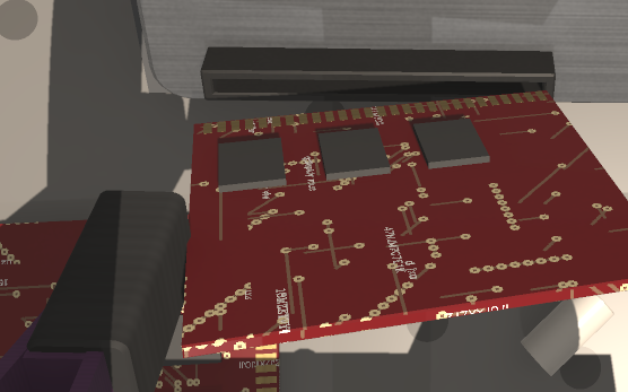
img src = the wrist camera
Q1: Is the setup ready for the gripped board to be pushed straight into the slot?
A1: No. Tilt the gripped board's back end 10° left and 16° to the far side, pivoting on its leading end. Move the gripped board 7 mm to the far side. Then push it straight in.

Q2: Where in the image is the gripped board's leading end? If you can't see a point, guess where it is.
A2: x=378, y=110

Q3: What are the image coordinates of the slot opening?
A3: x=381, y=88

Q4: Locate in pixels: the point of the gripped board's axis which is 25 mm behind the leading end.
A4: x=403, y=184

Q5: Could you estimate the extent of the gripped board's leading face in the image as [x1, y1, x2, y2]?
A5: [199, 90, 541, 132]

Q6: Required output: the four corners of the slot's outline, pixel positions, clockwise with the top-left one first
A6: x=211, y=79, x=544, y=83, x=543, y=96, x=214, y=93

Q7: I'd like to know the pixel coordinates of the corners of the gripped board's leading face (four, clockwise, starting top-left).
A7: x=199, y=123, x=541, y=90, x=541, y=99, x=200, y=132

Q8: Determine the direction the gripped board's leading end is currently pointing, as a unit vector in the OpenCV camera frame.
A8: [-0.27, -0.35, 0.89]

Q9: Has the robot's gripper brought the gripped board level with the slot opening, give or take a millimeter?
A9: No

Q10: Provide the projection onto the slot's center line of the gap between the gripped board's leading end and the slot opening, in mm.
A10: 14

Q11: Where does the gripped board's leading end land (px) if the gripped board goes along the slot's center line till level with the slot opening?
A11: x=382, y=57

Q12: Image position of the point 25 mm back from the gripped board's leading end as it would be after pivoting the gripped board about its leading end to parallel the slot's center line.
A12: x=368, y=225

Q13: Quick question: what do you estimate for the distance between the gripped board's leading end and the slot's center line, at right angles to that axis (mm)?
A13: 7
